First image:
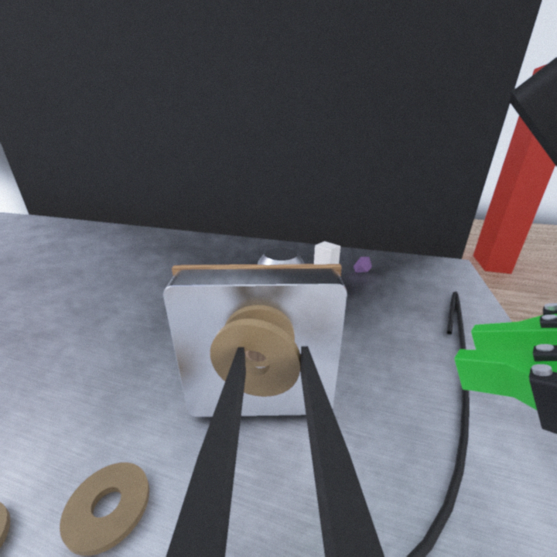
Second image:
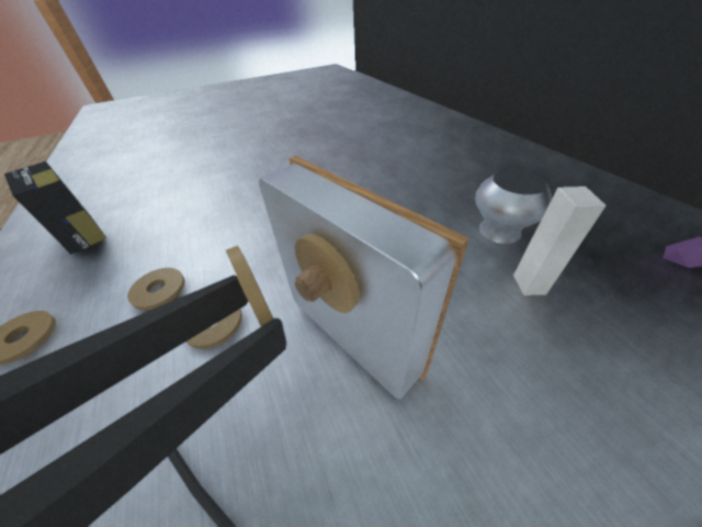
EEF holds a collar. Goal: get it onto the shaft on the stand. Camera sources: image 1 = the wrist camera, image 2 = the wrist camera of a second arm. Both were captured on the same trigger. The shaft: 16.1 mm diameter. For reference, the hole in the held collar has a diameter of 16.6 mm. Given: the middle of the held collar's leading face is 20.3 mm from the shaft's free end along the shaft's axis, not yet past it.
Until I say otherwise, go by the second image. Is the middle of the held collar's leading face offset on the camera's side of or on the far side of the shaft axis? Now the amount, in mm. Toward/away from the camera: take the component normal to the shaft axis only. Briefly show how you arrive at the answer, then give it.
The second image: leading end at (260,294), shaft at (301,291)
The first image: leading end at (256,355), shaft at (257,354)
Let g be the gap along the axis, d the offset away from the second image's camera, and s the offset downward in the second image
s ≈ -10.2 mm
In the second image it looks 15.5 mm out along the axis: 0.96 g + 0.29 d + 0.01 s = 15.5
In the first image it looks -0.5 mm across the axis (right is positive): -0.58 d + 0.82 s = -0.5
Solving: g = 20.3 mm, d = -13.6 mm
Answer: 13.6 mm to the camera's side
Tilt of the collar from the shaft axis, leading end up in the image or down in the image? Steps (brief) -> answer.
Leading end at (260,294)
10 mm back along its center line: (238,304)
If it were straight, that would be at (240,307)
The difference has a component of 3.7 px up in the image
At about 2.3 px/mm, that's 3.7 / 2.3 = 1.6 mm
Its rear end leans asin(1.6 / 10) = 9° that way, so its leading end points down in the image
Answer: Down
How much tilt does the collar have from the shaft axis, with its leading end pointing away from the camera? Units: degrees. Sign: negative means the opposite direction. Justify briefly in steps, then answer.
If it were straight, the collar would be seen about 80° from end-on
It's seen about 88° from end-on
Its rear end leans 88 - 80 = 8° away from the camera, so its leading end points towards the camera
Answer: -8
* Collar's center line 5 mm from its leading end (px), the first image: (254,362)
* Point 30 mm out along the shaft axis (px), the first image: (255,393)
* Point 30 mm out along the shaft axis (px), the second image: (251,327)
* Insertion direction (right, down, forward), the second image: [0.72, -0.51, 0.47]
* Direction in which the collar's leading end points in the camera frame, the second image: [0.85, -0.40, 0.34]
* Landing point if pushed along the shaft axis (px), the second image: (296,270)
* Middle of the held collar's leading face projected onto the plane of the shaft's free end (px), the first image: (258,332)
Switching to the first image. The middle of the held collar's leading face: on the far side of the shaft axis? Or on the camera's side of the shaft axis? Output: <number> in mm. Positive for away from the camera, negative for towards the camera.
-17.0
